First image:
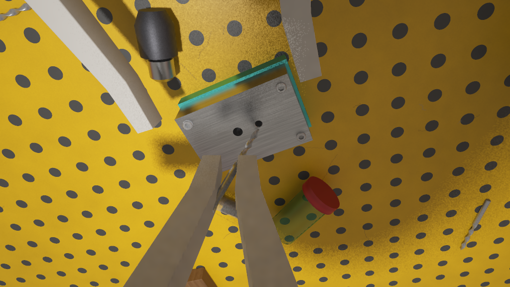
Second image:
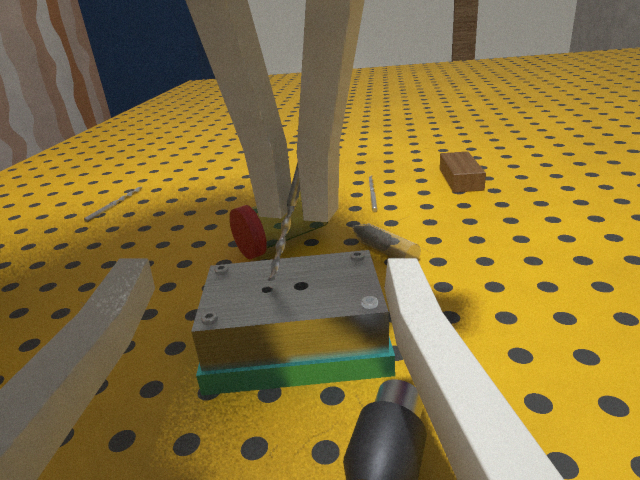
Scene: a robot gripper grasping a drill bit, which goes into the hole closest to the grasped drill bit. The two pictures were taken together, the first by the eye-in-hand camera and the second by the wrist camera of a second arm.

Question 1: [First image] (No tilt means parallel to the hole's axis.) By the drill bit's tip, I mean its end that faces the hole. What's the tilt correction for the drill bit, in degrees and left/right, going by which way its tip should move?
19.3° left
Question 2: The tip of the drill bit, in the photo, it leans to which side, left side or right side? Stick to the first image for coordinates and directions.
right
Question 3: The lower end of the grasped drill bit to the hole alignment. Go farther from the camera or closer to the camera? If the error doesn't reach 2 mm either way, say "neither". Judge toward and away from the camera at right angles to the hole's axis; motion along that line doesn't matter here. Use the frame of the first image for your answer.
closer
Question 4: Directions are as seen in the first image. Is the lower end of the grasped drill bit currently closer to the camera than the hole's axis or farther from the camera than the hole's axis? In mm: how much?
3.0 mm farther
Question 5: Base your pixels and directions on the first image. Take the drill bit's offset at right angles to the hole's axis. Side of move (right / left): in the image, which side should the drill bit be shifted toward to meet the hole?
Right
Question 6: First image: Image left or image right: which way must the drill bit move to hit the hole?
Image right
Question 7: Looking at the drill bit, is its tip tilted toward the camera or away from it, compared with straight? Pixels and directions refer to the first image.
toward
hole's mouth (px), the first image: (258, 123)
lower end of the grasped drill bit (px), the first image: (257, 131)
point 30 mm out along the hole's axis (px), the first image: (258, 154)
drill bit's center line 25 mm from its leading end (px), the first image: (240, 158)
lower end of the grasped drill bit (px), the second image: (271, 279)
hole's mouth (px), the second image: (266, 289)
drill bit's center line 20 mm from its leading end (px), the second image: (283, 234)
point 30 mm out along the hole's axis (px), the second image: (255, 217)
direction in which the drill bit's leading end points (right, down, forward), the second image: [-0.26, 0.84, 0.47]
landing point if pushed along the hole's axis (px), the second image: (272, 285)
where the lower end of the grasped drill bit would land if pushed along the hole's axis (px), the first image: (257, 128)
